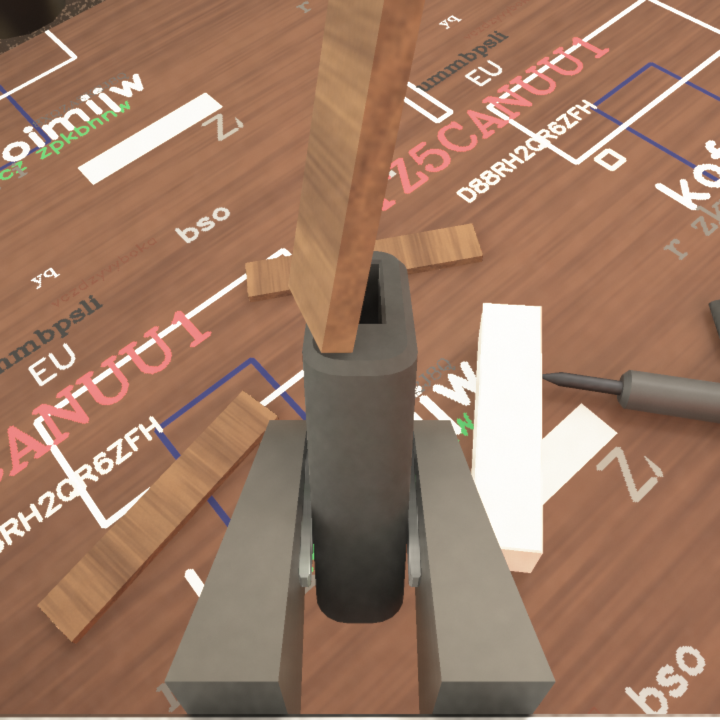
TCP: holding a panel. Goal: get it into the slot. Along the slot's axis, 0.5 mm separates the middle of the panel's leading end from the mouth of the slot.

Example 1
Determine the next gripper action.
Swing the panel's back end 11 degrees left and 3 degrees to the near side, pivoting on its tip. Roll it 18 degrees clockwise, as seen from its back end. Move the panel 6 mm right and 9 mm to the far side. Then push it straight in.

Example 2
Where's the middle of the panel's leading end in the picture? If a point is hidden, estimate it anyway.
x=317, y=318

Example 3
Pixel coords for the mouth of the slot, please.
x=365, y=288

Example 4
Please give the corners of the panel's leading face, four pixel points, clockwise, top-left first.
x=287, y=287, x=315, y=288, x=352, y=353, x=320, y=354

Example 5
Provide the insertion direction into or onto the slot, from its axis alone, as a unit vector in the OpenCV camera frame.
[0.00, 0.83, 0.56]

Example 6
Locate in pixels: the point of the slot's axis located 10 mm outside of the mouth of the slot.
x=365, y=221

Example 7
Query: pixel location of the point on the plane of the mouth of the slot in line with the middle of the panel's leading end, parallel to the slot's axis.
x=317, y=321

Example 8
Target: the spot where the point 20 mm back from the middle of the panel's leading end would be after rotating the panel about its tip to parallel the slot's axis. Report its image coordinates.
x=311, y=163
